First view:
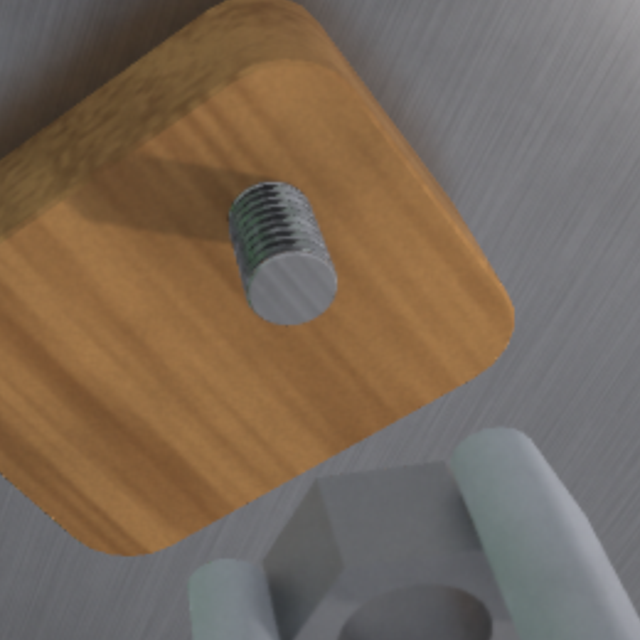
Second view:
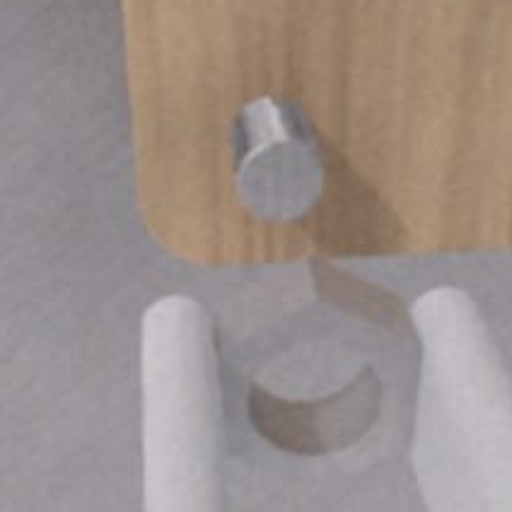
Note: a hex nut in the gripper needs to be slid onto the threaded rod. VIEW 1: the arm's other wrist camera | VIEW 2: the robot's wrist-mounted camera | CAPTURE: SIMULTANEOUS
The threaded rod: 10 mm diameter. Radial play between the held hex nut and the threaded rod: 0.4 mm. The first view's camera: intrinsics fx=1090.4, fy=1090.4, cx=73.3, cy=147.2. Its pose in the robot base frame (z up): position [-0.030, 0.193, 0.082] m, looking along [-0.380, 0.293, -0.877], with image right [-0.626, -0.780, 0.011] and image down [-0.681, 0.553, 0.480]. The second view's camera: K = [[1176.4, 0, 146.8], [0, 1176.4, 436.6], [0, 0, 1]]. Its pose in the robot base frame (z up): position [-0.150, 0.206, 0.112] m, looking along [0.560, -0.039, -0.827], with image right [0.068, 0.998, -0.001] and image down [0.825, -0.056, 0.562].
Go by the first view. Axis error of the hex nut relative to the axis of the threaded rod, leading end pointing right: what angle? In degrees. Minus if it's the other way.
-1

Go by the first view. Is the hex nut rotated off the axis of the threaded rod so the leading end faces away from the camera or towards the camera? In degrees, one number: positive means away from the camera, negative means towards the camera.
0

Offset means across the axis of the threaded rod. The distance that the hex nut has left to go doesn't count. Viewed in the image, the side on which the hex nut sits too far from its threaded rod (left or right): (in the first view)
Right

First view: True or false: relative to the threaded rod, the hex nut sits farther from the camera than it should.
False
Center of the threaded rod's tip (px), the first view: (292, 290)
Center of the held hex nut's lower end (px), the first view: (380, 542)
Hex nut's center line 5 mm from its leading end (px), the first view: (400, 596)
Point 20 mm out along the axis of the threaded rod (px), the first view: (334, 423)
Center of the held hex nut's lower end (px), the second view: (305, 348)
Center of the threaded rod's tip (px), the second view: (281, 182)
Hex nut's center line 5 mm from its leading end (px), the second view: (311, 378)
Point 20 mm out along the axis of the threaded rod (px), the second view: (300, 261)
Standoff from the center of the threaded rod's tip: 34.7 mm
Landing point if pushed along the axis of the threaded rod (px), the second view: (271, 192)
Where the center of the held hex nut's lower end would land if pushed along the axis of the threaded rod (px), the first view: (295, 278)
